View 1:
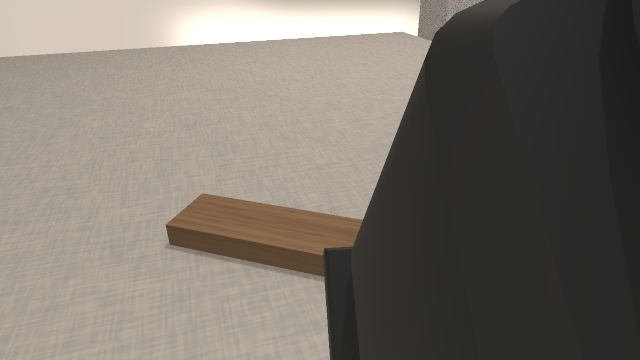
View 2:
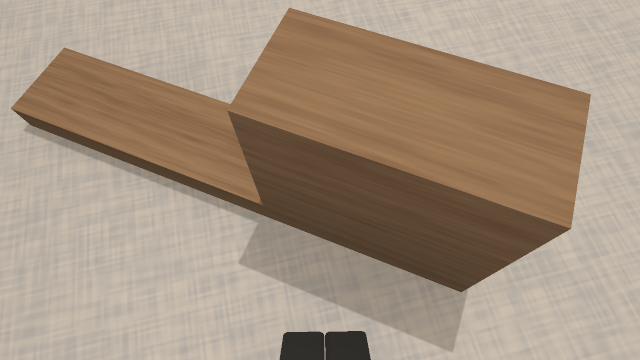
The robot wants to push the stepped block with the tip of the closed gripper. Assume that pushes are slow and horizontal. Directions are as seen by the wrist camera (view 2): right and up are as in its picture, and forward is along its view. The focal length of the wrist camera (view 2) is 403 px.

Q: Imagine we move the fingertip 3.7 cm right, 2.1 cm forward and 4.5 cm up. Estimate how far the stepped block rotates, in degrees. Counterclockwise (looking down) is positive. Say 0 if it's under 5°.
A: 26

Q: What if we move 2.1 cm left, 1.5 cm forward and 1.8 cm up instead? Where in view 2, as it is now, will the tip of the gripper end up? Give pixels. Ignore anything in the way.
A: [254, 265]

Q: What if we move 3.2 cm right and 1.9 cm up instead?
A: [446, 273]
